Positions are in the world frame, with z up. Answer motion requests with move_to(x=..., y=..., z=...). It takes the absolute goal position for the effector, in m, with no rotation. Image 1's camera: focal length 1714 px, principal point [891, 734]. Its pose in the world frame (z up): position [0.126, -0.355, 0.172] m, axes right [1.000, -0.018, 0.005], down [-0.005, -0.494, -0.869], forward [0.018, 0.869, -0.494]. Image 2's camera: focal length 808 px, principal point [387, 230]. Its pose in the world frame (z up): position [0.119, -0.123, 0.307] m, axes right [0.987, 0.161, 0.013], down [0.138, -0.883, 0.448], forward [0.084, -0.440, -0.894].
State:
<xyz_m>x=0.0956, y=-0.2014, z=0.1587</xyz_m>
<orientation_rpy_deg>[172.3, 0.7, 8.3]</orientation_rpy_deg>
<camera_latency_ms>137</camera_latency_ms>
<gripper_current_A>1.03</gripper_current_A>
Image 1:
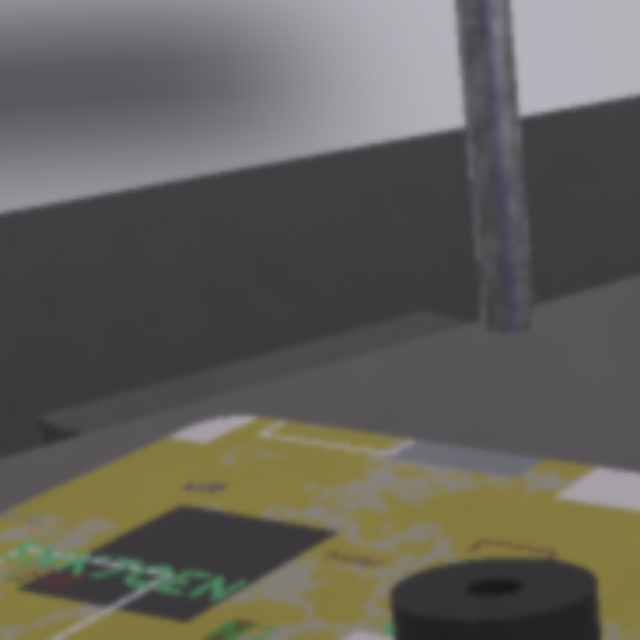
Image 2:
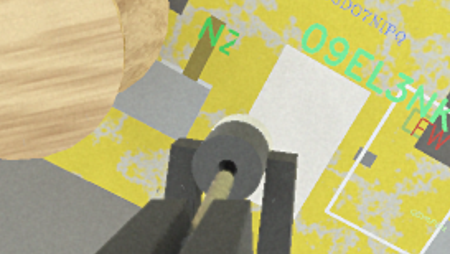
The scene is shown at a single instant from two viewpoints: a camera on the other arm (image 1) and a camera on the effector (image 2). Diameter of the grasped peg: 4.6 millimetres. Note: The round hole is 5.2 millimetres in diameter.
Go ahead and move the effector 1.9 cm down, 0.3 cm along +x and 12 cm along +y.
move_to(x=0.0986, y=-0.0814, z=0.1397)

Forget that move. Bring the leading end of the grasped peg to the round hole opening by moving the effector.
move_to(x=0.0931, y=-0.2081, z=0.1365)

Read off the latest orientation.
[172.3, 0.7, 8.3]
